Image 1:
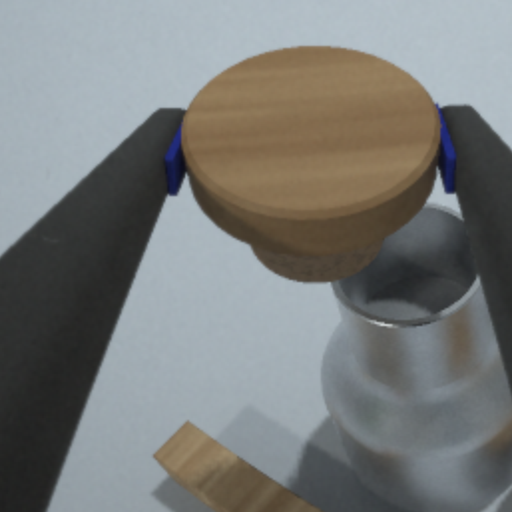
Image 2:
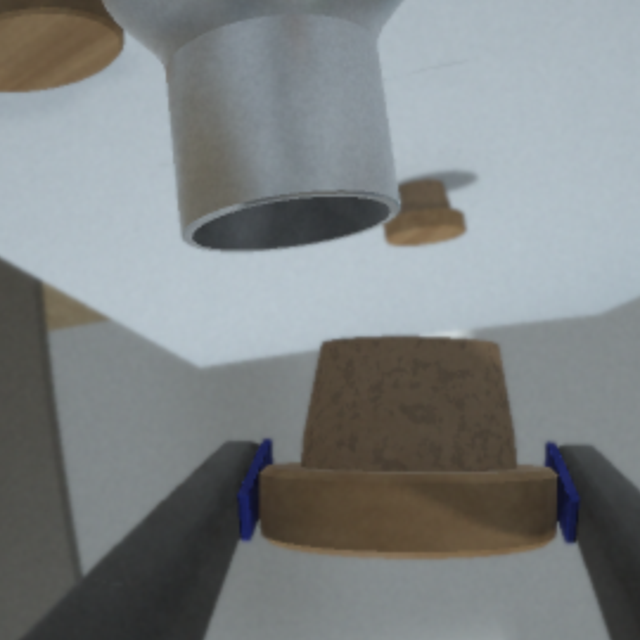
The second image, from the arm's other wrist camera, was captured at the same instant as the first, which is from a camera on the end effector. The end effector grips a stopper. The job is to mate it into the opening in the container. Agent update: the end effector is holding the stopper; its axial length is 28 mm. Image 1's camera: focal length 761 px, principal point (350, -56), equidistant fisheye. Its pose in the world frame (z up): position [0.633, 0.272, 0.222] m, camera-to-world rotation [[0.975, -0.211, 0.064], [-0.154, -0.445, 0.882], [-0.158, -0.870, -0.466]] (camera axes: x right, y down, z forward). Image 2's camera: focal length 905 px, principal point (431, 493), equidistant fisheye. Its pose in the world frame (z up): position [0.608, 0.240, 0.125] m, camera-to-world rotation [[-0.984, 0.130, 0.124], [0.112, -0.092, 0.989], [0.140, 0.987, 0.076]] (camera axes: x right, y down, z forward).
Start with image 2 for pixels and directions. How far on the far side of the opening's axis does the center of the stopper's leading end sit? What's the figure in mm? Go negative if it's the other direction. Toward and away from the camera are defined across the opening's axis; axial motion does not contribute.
-8.0
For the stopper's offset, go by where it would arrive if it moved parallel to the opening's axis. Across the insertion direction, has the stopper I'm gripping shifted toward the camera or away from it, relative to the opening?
It has shifted toward the camera.
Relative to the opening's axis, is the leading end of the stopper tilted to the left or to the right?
right
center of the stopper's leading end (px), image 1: (316, 229)
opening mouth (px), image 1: (408, 259)
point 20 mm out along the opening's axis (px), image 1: (397, 198)
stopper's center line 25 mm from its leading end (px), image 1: (310, 132)
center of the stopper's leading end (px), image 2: (410, 344)
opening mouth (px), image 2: (291, 225)
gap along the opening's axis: 21.9 mm
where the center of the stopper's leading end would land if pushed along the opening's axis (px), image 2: (389, 199)
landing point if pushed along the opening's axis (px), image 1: (336, 295)
